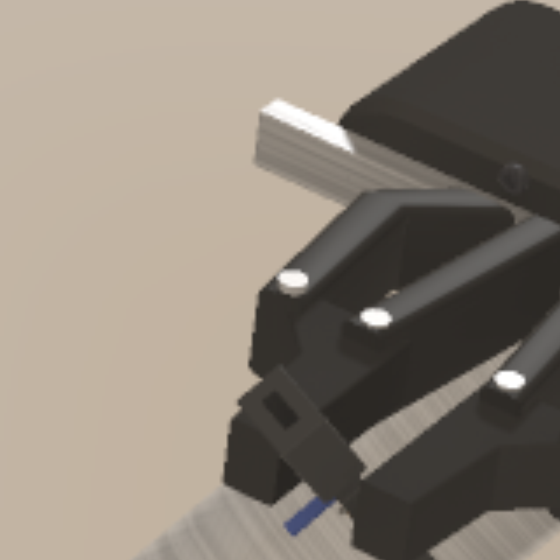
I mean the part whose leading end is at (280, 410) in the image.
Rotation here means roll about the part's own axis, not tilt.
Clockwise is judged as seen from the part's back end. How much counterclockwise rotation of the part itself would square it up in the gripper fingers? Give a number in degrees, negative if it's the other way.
-22
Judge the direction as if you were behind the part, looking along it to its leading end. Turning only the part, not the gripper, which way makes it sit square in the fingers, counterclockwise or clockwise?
Clockwise
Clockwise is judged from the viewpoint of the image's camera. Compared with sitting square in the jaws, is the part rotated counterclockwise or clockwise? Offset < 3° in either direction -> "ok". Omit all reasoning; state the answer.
Clockwise
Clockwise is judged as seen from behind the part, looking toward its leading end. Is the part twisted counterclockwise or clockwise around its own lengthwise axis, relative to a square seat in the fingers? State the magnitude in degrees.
22° counterclockwise
